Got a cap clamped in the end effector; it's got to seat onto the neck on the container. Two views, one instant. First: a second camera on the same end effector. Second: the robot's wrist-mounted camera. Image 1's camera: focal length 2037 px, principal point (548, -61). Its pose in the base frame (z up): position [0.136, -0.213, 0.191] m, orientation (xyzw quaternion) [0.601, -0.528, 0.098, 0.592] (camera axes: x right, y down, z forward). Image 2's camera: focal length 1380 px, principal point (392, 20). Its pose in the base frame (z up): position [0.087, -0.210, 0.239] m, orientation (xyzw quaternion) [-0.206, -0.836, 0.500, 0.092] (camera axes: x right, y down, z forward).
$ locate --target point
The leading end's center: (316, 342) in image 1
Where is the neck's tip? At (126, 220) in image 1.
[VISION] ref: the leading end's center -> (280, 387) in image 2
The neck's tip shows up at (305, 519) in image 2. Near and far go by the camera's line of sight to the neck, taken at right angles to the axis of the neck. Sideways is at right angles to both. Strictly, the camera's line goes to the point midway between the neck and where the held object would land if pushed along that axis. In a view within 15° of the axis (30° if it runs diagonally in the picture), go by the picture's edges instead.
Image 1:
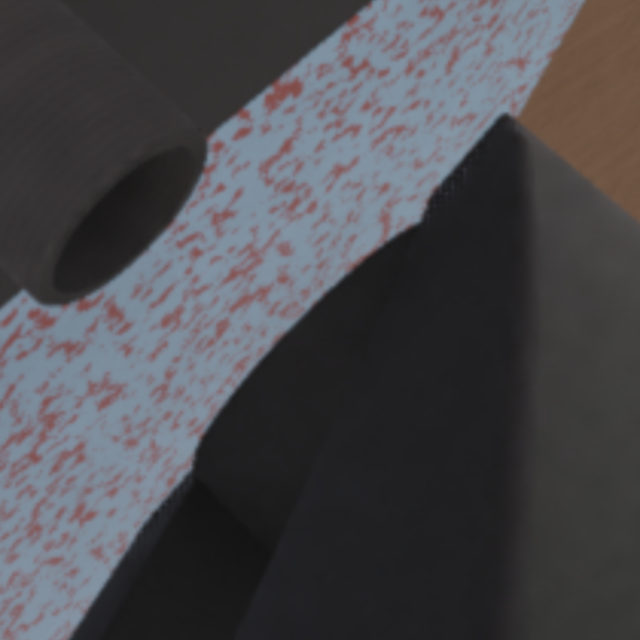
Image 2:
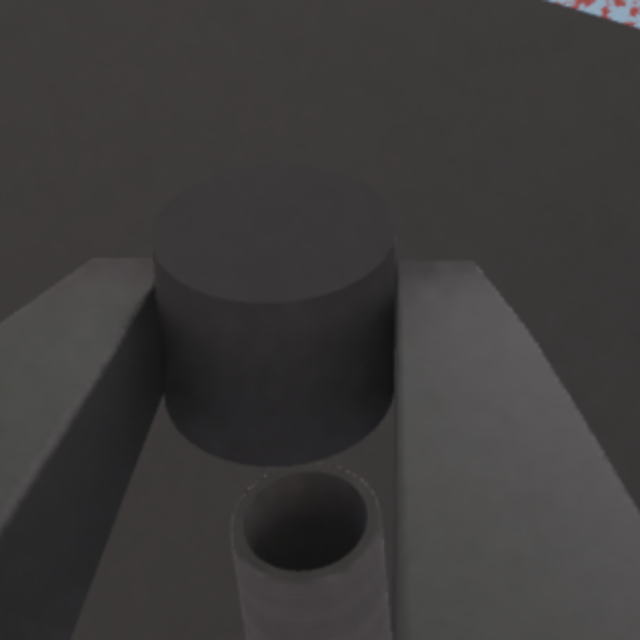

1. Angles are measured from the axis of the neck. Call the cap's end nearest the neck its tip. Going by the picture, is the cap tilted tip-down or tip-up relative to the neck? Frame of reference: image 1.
tip-up
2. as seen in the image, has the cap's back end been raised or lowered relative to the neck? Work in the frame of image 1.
it's been lowered.
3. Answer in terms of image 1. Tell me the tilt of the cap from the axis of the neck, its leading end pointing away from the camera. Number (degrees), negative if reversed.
-4.3
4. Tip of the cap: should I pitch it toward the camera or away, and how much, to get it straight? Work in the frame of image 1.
Away, 4.3°
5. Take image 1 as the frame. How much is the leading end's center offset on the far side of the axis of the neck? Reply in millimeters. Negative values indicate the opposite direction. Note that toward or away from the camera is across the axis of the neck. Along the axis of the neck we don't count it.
+2
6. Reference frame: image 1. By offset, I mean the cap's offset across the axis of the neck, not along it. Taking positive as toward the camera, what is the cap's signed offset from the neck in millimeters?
-2 mm
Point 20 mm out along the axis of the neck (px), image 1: (418, 496)
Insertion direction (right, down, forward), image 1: [-0.74, -0.61, 0.28]
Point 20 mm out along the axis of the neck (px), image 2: (281, 315)
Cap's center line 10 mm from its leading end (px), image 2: (276, 275)
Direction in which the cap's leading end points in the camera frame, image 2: [-0.01, 0.90, 0.43]
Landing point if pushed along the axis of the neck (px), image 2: (293, 491)
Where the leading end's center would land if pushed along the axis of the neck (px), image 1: (164, 201)
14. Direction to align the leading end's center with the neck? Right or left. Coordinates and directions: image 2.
Right
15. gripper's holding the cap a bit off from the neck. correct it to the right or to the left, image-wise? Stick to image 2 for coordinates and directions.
to the right
